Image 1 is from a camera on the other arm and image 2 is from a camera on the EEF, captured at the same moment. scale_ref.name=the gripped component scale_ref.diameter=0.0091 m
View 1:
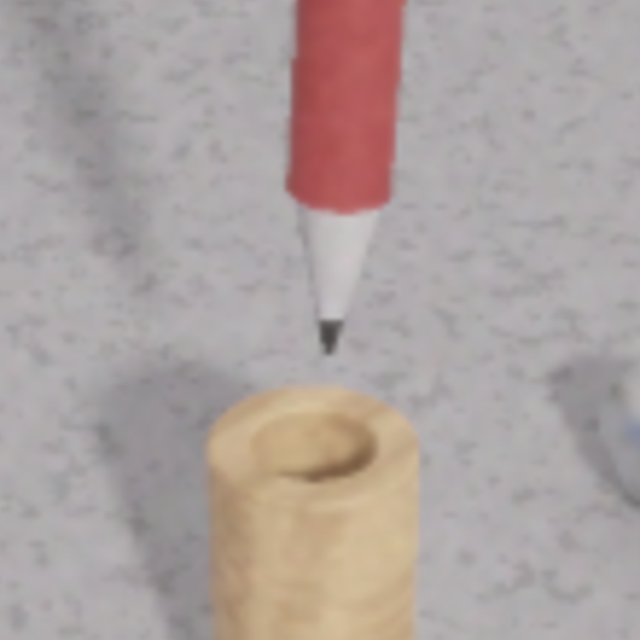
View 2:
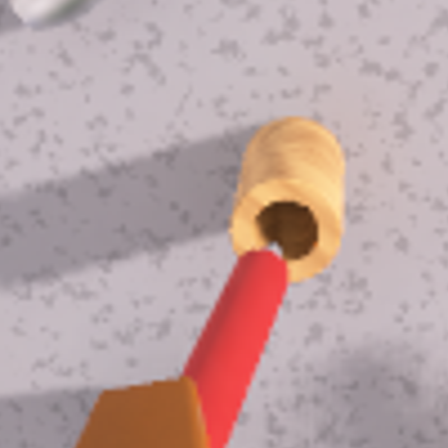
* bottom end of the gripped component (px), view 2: (275, 243)
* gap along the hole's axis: 8 mm
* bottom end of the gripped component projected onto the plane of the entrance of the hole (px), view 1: (328, 434)
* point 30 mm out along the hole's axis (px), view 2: (276, 305)
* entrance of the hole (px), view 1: (313, 442)
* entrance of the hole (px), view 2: (285, 232)
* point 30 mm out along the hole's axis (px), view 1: (313, 134)
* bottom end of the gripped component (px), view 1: (328, 353)
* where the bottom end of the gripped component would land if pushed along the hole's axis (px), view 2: (277, 225)
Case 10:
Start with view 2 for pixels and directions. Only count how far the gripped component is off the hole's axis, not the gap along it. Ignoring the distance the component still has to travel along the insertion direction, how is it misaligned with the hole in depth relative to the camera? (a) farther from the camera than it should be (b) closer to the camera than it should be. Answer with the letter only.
b
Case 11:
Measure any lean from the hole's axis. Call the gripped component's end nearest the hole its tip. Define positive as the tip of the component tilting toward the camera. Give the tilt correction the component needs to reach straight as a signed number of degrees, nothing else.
2
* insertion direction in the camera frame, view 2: [0.07, -0.34, 0.94]
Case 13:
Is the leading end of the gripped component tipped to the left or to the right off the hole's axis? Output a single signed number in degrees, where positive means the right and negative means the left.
+6
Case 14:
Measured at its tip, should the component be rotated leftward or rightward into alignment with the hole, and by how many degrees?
Leftward, 6°
